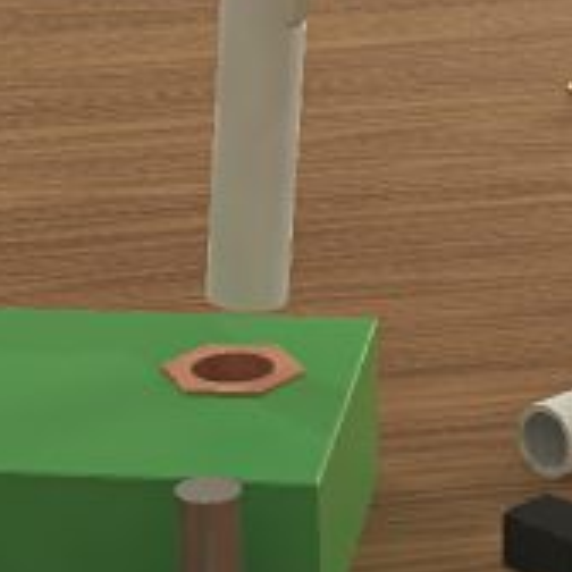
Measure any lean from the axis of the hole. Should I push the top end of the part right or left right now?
Left
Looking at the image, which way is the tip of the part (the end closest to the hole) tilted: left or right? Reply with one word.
left
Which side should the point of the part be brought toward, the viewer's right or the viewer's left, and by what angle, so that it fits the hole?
The viewer's right, 4.7°
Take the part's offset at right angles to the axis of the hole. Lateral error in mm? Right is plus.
3.4 mm
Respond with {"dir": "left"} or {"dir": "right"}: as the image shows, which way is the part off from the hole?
{"dir": "right"}
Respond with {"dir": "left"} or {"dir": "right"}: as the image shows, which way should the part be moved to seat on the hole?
{"dir": "left"}
